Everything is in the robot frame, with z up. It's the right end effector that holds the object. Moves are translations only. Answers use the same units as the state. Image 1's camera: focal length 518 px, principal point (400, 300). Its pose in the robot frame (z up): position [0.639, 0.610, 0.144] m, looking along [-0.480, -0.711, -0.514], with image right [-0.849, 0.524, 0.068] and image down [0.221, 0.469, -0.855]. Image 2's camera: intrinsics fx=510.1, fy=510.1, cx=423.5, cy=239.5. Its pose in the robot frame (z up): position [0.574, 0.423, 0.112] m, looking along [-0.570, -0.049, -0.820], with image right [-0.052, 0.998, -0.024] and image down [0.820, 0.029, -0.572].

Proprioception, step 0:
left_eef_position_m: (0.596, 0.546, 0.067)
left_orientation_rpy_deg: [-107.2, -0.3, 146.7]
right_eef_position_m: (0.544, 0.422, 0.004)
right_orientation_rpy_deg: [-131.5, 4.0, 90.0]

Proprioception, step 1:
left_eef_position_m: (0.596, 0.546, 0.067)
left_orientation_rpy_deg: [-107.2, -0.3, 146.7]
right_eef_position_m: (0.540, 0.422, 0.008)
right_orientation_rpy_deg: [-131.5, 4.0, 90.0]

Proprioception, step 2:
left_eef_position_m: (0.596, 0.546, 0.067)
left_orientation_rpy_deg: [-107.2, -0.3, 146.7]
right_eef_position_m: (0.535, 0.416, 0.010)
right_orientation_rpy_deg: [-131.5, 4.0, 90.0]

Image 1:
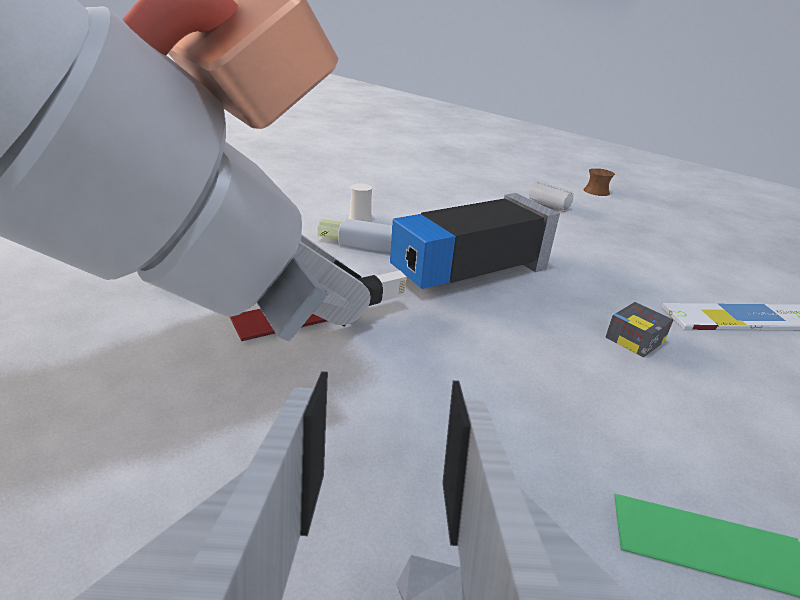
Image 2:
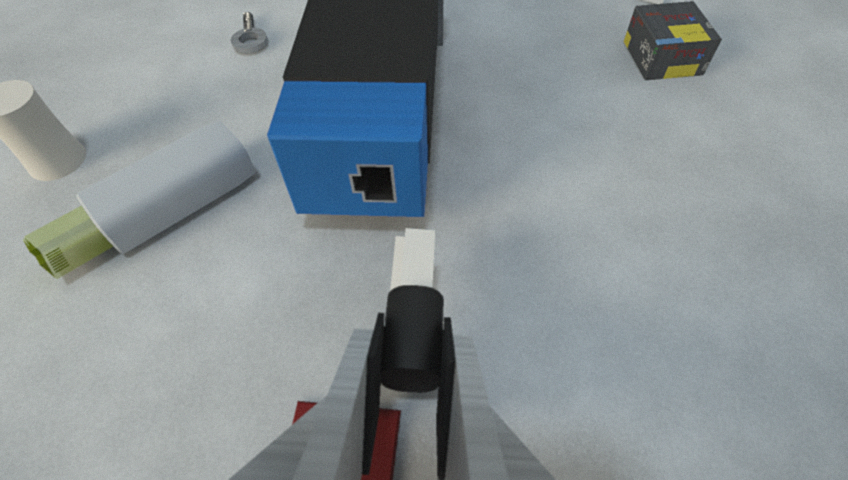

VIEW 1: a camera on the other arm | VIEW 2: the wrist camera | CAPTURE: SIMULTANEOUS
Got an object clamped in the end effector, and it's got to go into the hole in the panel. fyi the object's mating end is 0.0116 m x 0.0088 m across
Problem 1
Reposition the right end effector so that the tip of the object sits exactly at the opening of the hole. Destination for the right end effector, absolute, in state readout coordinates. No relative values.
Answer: (0.523, 0.406, 0.016)
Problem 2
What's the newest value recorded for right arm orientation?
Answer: [-131.5, 4.0, 90.0]
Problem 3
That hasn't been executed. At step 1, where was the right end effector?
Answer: (0.540, 0.422, 0.008)
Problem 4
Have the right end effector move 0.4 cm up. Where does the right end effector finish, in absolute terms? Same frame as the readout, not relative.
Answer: (0.535, 0.416, 0.014)
